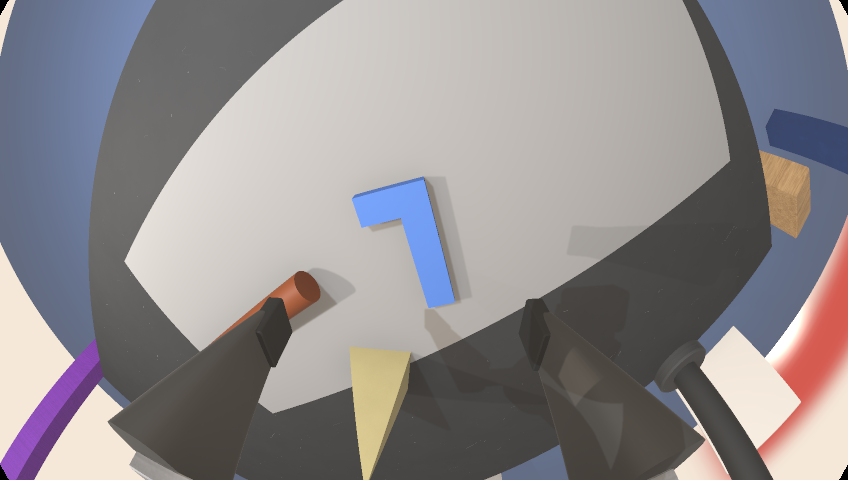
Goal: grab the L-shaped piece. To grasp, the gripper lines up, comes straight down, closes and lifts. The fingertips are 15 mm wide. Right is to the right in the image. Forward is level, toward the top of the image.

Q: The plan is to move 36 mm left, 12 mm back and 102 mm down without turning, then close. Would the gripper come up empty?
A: Yes
